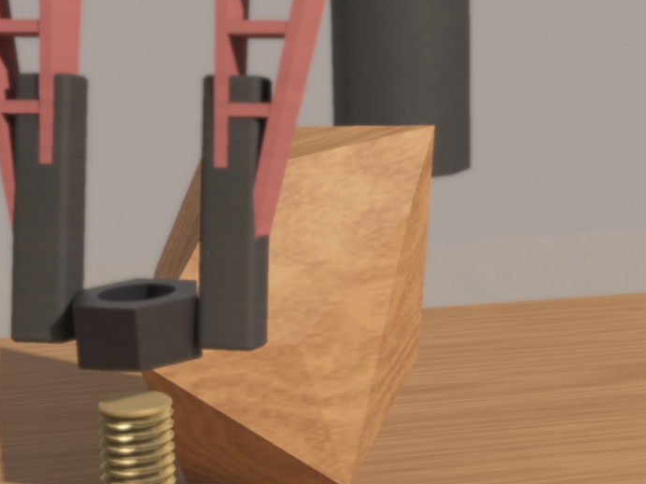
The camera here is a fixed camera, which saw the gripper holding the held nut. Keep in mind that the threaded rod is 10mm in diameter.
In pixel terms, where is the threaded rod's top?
(135, 400)
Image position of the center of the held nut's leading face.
(141, 354)
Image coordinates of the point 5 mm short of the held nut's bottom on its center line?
(138, 318)
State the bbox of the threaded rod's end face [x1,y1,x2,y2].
[98, 389, 171, 412]
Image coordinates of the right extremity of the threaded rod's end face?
(171, 398)
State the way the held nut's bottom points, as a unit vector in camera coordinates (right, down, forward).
[0.06, 0.99, 0.16]
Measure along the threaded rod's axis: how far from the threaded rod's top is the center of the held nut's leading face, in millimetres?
5.3 mm
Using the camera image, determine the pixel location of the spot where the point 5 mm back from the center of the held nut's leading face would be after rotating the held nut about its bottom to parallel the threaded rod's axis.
(140, 318)
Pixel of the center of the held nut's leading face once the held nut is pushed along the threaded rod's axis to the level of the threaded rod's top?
(143, 393)
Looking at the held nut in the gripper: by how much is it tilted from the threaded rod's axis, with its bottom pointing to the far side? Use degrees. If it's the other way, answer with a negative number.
-1.3
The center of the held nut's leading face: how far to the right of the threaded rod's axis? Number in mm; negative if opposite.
+1.1
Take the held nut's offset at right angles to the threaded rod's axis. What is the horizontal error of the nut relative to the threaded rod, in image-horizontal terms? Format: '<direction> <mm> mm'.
right 1.1 mm
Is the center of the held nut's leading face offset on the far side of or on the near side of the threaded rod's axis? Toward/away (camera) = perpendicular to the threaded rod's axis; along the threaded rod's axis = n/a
far side
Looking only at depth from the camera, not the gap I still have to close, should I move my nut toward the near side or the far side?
Toward the near side.
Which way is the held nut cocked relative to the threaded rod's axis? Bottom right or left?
right
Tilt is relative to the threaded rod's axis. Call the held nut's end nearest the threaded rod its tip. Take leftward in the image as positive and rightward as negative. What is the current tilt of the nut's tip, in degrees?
-2.5°
